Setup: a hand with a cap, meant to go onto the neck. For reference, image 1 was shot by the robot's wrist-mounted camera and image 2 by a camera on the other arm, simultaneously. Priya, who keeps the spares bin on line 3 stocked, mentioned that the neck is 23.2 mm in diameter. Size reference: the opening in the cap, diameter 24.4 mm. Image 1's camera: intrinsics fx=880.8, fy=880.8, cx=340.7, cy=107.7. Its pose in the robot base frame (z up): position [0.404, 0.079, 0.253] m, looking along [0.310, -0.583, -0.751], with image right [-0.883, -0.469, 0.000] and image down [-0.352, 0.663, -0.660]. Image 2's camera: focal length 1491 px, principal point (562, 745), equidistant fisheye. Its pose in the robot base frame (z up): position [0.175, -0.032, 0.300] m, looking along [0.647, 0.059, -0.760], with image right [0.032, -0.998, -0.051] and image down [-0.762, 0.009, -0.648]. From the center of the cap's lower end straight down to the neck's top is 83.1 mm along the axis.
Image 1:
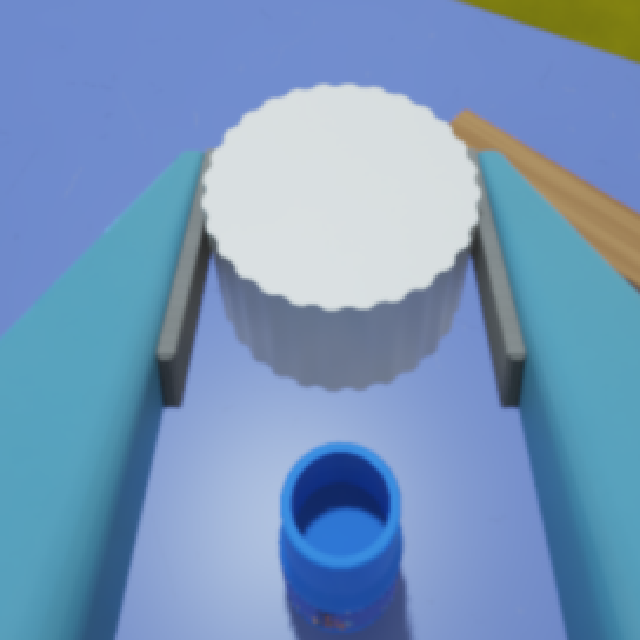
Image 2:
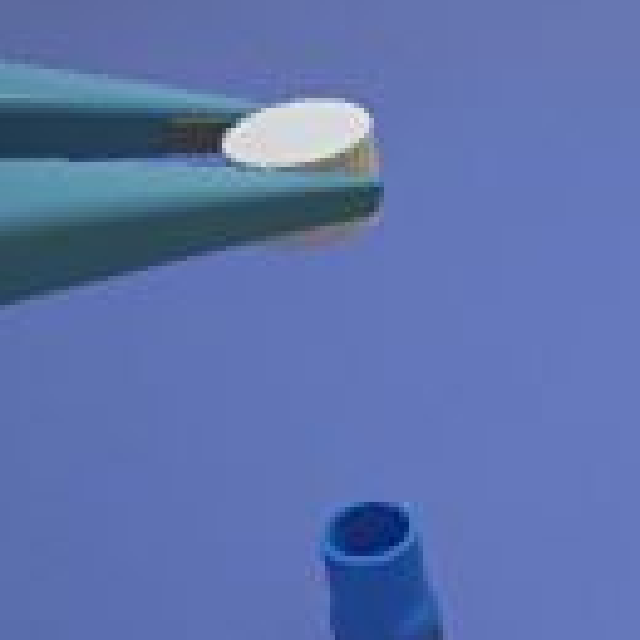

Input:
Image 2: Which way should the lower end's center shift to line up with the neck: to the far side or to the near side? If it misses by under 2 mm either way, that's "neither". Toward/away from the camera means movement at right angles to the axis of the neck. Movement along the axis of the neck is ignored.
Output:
neither
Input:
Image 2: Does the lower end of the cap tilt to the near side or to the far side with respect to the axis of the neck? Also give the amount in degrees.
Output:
0°
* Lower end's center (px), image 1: (341, 276)
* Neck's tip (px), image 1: (340, 502)
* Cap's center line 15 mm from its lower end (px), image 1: (341, 203)
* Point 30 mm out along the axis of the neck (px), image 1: (340, 442)
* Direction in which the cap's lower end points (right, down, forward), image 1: [0.00, 0.66, 0.75]
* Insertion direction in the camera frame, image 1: [0.00, 0.66, 0.75]
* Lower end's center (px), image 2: (310, 214)
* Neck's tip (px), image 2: (368, 529)
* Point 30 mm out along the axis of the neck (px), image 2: (349, 426)
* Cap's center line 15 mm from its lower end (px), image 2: (299, 146)
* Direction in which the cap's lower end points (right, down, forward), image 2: [0.05, 0.65, 0.76]
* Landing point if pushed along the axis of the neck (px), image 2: (367, 530)
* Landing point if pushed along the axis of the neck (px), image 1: (341, 502)
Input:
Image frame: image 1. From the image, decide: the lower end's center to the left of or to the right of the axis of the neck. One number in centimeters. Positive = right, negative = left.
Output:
0.0
